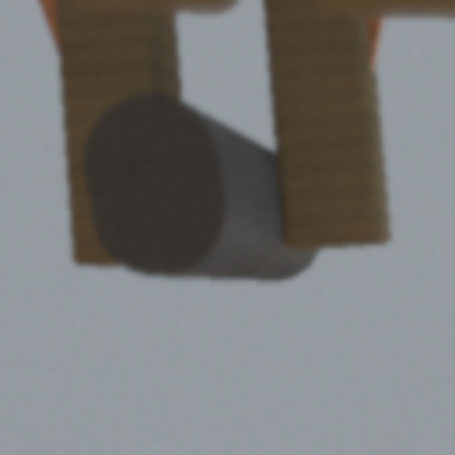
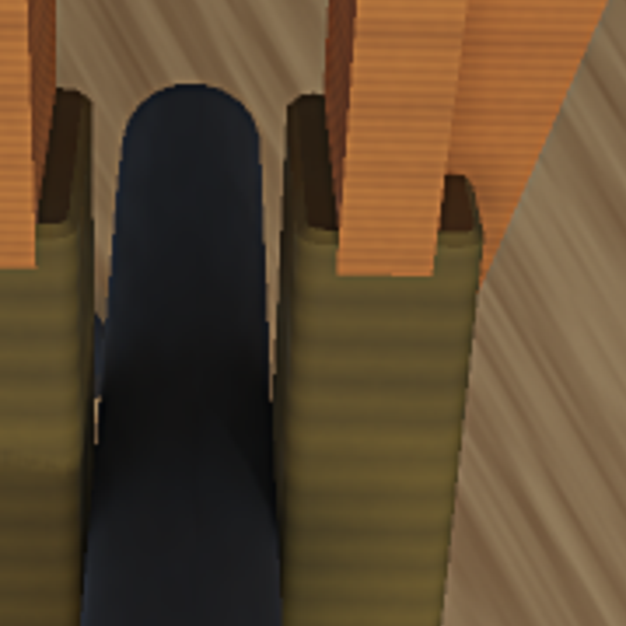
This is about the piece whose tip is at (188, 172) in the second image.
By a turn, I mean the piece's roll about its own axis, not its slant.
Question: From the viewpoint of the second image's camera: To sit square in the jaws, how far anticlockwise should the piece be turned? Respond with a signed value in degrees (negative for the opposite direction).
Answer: 6
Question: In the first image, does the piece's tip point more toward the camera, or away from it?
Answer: Toward
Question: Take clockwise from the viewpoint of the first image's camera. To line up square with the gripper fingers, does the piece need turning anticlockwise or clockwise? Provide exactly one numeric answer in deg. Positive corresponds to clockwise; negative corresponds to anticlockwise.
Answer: 6
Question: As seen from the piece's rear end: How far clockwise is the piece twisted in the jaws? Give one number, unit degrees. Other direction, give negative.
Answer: 6
